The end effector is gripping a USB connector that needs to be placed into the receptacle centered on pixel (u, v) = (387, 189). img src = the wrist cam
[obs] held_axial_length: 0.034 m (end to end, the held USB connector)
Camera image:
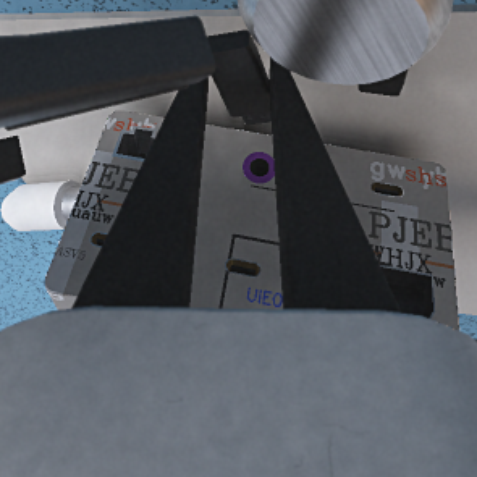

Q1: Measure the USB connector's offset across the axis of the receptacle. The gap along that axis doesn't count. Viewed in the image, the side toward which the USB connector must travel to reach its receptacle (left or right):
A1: Right

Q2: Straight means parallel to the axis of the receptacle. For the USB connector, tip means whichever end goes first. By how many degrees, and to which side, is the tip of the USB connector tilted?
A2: 15° to the right

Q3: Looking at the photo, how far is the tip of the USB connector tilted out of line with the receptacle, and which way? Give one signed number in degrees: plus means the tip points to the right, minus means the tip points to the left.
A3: 15°

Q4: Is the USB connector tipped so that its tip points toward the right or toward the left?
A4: Its tip points toward the right.

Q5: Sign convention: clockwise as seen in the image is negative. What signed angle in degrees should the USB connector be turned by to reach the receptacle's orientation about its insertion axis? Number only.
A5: -10

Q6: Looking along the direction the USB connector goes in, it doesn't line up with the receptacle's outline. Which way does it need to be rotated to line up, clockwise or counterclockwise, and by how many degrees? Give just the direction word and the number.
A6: clockwise 10
